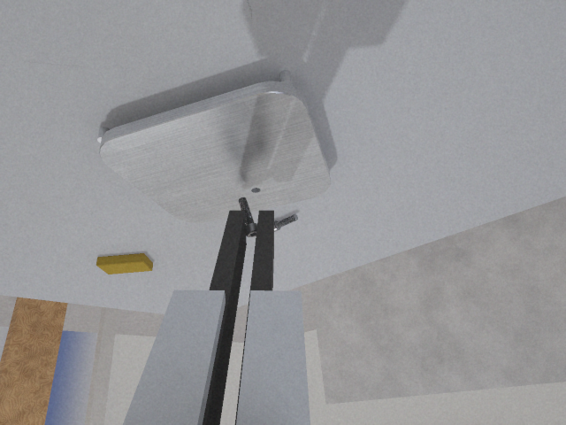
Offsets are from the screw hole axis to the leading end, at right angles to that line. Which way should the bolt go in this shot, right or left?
It should go right.
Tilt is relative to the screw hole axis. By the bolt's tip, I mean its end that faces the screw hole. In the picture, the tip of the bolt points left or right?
left
